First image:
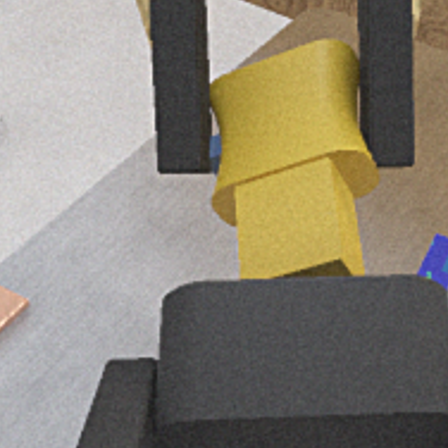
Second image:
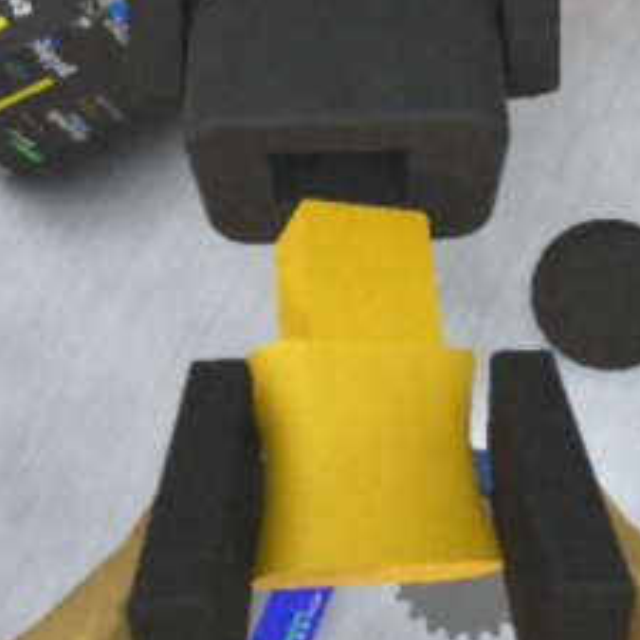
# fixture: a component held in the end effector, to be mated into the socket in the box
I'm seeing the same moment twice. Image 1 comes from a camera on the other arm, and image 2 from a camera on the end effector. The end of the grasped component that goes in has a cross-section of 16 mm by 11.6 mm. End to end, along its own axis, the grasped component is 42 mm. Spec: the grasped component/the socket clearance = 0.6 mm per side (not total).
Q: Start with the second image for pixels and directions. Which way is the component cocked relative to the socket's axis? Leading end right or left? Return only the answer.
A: left

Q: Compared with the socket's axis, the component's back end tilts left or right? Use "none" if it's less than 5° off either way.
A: none

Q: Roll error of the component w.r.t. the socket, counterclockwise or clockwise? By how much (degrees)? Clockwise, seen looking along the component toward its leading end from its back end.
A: clockwise, 21.3°

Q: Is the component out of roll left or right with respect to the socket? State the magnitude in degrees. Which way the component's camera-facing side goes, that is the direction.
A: right, 21.3°

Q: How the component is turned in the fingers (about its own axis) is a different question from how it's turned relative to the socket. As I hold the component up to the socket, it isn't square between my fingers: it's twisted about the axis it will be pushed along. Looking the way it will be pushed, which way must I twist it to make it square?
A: Counterclockwise

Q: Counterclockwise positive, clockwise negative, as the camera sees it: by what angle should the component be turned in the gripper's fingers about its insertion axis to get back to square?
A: 21.3°
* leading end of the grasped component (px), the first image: [305, 288]
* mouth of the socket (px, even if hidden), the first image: [312, 318]
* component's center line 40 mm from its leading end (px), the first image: [284, 90]
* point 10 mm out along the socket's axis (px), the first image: [310, 259]
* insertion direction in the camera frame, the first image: [0.04, 0.86, -0.50]
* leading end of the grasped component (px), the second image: [348, 227]
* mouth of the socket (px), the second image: [340, 178]
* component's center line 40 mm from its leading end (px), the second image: [379, 558]
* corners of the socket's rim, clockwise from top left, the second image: [266, 153], [411, 149], [407, 201], [276, 205]
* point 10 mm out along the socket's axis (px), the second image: [342, 250]
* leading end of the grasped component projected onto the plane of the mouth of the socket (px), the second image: [347, 185]
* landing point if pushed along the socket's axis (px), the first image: [306, 324]
